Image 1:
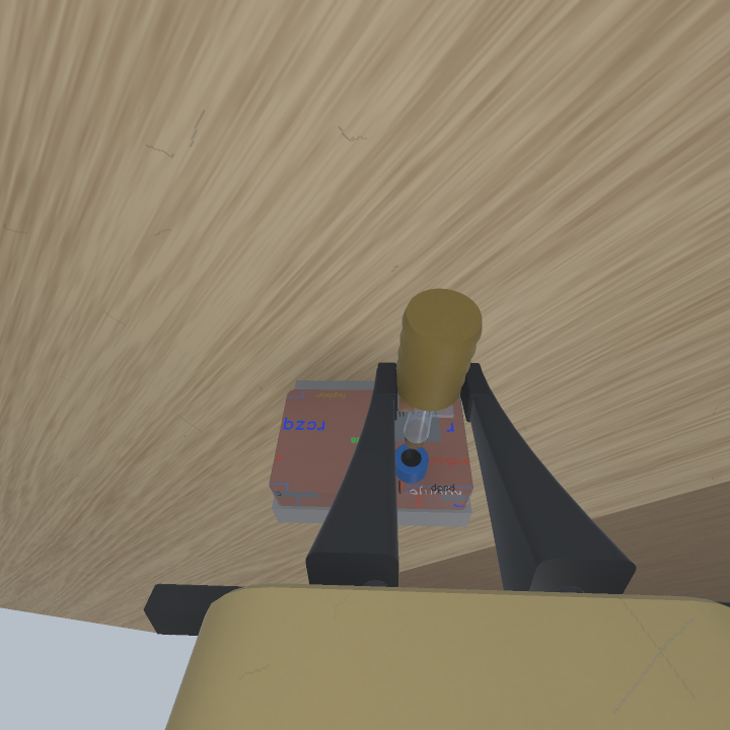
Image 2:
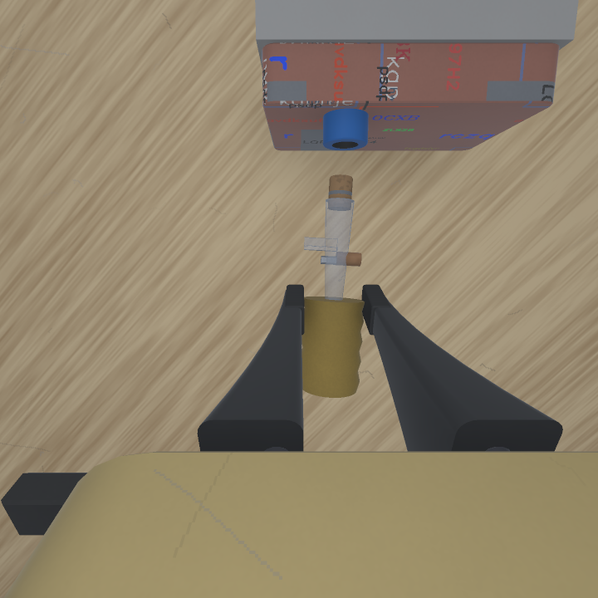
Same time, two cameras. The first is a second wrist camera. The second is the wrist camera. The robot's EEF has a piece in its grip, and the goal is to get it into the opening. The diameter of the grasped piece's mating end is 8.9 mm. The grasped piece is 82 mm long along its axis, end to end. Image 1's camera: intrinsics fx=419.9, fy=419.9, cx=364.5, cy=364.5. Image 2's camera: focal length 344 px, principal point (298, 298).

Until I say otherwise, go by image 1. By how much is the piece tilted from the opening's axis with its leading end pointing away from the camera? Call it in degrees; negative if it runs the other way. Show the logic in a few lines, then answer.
If it were straight, the piece would be seen about 32° from end-on
It's seen about 28° from end-on
Its rear end leans 32 - 28 = 4° nearer to the camera, so its leading end points further from the camera
=> 4

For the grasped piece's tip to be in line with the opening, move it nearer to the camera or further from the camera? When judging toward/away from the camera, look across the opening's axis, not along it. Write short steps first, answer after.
Image 1: leading end at (414, 440), opening at (411, 457)
Image 2: leading end at (341, 177), opening at (345, 145)
Let g be the gap along the axis, d the offset away from image 1's camera, and s the offset to the right in image 1
s ≈ 0.6 mm
In image 1 it looks 7.7 mm out along the axis: 0.49 g + 0.87 d = 7.7
In image 2 it looks 11.3 mm out along the axis: 0.97 g + 0.24 d - 0.06 s = 11.3
Solving: g = 11.0 mm, d = 2.6 mm
=> Nearer

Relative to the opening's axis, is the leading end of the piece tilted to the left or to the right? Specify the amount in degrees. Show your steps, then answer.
Leading end at (414, 440)
50 mm back along its center line: (429, 377)
If it were straight, that would be at (421, 368)
The difference has a component of 8.6 px to the right
At about 2.78 px/mm, that's 8.6 / 2.78 = 3.1 mm
Its rear end leans asin(3.1 / 50) = 4° that way, so its leading end points to the left
=> 4° left
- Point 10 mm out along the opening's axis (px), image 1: (412, 446)
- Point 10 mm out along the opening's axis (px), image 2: (344, 173)
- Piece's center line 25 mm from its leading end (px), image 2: (337, 243)
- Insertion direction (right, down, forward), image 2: [0.00, -0.99, -0.17]
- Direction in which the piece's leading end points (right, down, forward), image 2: [0.05, -0.99, -0.09]
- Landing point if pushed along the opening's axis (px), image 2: (341, 146)
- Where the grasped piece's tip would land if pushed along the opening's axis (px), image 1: (412, 453)

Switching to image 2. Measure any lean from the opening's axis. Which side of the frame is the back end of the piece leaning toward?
Left

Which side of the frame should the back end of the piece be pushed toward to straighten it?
Right
